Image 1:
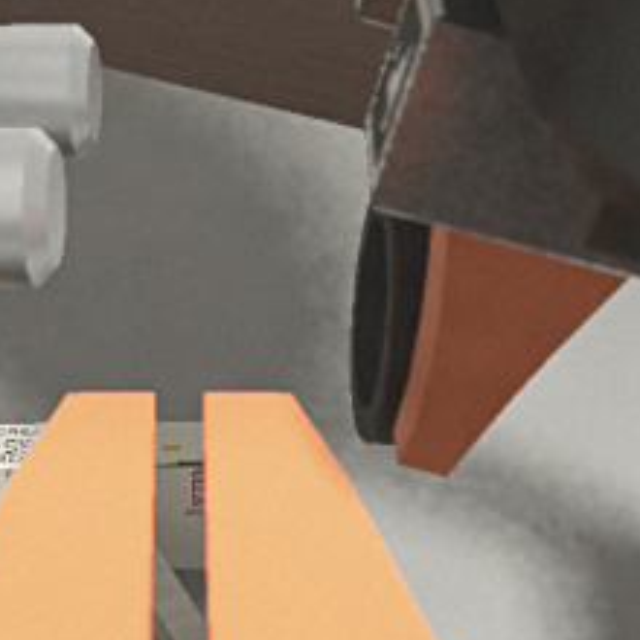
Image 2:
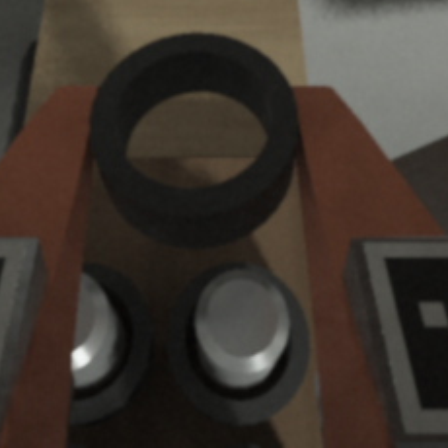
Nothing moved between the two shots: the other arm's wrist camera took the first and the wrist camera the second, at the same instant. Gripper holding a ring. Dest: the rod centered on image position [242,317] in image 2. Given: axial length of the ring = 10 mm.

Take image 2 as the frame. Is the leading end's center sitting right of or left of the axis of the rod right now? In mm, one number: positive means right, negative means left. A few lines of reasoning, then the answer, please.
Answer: Leading end at (197, 153), rod at (242, 317)
Gap along the axis ≈ 31.5 mm
Pushed straight on, it lands at (200, 220)
Its miss has a component of 40.2 px left
Scale that way ≈ 5.73 px/mm
Offset = 40.2 / 5.73 = 7.0 mm
=> -7.0

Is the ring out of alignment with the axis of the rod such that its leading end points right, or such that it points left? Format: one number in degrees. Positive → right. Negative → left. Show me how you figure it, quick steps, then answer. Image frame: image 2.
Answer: Leading end at (197, 153)
10 mm back along its center line: (192, 115)
If it were straight, that would be at (196, 123)
The difference has a component of 3.6 px left
At about 7.58 px/mm, that's 3.6 / 7.58 = 0.5 mm
Its tail end leans asin(0.5 / 10) = 3° that way, so its leading end points right
=> 3

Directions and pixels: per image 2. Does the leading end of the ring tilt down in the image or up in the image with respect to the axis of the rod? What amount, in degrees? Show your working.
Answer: Leading end at (197, 153)
10 mm back along its center line: (192, 115)
If it were straight, that would be at (196, 123)
The difference has a component of 8.2 px up in the image
At about 7.04 px/mm, that's 8.2 / 7.04 = 1.2 mm
Its tail end leans asin(1.2 / 10) = 7° that way, so its leading end points down in the image
=> down, 7°

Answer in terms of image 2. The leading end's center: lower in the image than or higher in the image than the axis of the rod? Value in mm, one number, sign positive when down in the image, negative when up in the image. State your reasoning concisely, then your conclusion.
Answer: Leading end at (197, 153), rod at (242, 317)
Gap along the axis ≈ 31.5 mm
Pushed straight on, it lands at (200, 220)
Its miss has a component of 97.1 px up in the image
Scale that way ≈ 6.09 px/mm
Offset = 97.1 / 6.09 = 15.9 mm
=> -15.9
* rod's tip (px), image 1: (56, 207)
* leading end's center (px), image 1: (370, 311)
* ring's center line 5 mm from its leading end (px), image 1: (416, 315)
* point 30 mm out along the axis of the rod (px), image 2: (251, 274)
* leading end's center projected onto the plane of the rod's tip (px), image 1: (76, 310)

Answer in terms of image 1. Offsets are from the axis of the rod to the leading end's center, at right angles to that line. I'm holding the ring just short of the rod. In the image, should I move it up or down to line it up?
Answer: up

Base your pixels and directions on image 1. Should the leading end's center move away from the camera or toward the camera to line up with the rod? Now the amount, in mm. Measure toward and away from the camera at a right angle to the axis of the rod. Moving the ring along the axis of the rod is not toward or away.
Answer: toward, 13.8 mm

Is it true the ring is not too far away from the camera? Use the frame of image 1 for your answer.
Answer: No
